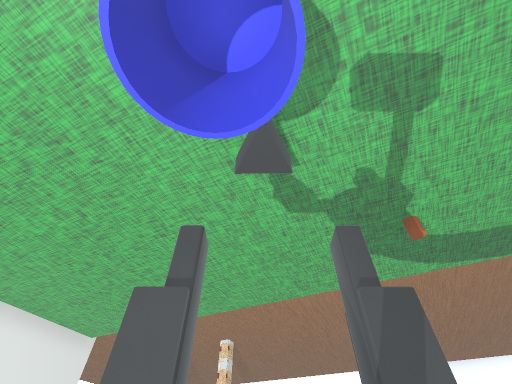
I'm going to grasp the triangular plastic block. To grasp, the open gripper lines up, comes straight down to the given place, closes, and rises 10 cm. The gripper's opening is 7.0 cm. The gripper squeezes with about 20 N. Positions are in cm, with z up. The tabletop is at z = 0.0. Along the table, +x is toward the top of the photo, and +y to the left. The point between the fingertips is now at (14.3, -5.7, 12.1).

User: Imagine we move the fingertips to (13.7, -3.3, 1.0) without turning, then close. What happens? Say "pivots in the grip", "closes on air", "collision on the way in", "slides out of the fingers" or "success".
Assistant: collision on the way in

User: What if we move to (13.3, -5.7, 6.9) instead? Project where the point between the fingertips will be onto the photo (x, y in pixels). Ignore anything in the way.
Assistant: (266, 185)

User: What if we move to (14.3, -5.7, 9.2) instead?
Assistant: (267, 197)
